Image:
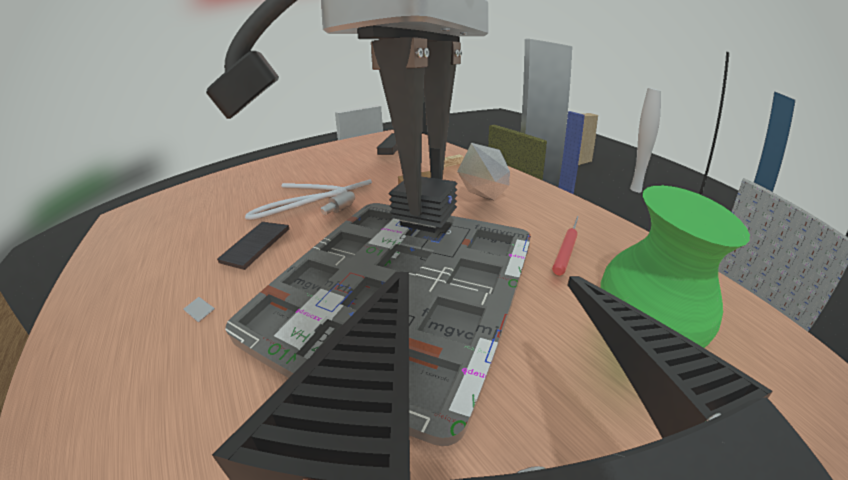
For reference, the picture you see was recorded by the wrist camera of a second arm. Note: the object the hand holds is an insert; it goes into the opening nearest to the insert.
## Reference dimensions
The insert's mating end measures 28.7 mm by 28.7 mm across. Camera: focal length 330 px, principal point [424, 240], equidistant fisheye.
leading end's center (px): [424, 221]
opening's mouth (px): [428, 228]
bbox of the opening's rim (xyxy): [403, 217, 452, 241]
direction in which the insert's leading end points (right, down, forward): [0.03, 0.85, 0.53]
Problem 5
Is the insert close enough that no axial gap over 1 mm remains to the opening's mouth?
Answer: no
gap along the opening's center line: 7.1 mm
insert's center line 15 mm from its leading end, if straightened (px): [424, 203]
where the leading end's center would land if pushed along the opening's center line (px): [425, 229]
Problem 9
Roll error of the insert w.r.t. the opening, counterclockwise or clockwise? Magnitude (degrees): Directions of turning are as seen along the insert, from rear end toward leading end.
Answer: 0.0°
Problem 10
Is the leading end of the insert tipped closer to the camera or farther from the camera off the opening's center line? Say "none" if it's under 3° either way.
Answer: none
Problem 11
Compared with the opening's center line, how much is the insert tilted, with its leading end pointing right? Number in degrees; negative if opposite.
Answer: 0.0
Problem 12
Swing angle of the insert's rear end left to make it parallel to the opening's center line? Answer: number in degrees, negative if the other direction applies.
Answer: 0.0
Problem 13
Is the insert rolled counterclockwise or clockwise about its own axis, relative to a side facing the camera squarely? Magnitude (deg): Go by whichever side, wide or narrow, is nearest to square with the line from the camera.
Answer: 24.5° clockwise
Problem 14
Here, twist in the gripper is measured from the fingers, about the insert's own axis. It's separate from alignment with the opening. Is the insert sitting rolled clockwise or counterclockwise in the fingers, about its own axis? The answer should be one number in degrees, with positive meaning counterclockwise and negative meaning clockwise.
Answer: 0.0
